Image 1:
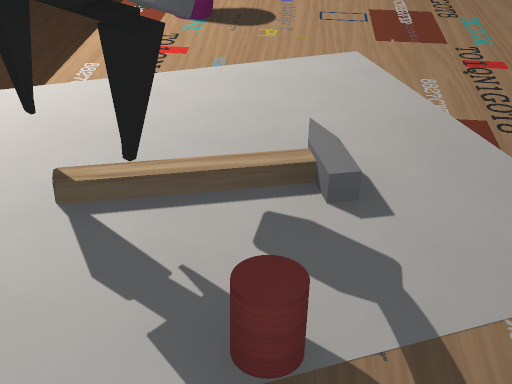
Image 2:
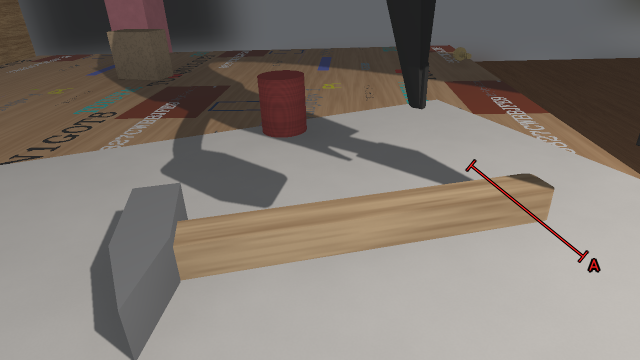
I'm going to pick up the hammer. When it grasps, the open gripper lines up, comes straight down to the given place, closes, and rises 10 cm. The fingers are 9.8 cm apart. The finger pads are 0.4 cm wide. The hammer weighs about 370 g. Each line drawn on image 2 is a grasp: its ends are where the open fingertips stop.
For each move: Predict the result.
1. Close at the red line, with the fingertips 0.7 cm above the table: It swings in the fingers, since they grip too far from its center of mass.
